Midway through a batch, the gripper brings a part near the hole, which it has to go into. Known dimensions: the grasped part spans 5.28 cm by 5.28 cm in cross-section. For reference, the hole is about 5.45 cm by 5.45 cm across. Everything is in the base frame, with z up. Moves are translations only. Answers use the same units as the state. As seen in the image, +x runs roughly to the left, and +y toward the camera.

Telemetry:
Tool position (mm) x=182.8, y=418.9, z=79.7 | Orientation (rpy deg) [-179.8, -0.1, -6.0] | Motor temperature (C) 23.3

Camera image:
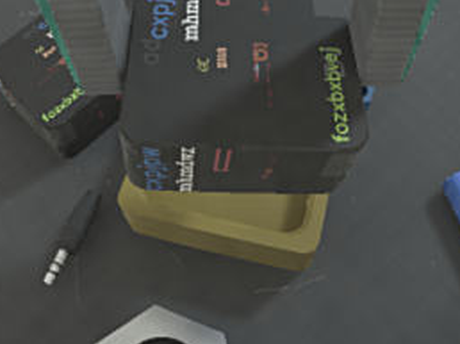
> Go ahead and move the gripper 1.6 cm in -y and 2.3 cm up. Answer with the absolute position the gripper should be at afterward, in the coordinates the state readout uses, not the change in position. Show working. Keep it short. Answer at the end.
Now at x=182.8, y=418.9, z=79.7
Move by x=0.0, y=-16.0, z=23.0
x: 182.8 + 0.0 = 182.8
y: 418.9 - 16.0 = 402.9
z: 79.7 + 23.0 = 102.7
Answer: x=182.8, y=402.9, z=102.7

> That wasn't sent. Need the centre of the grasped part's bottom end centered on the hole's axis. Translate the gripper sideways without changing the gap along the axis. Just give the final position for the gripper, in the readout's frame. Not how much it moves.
x=181.0, y=407.1, z=79.7
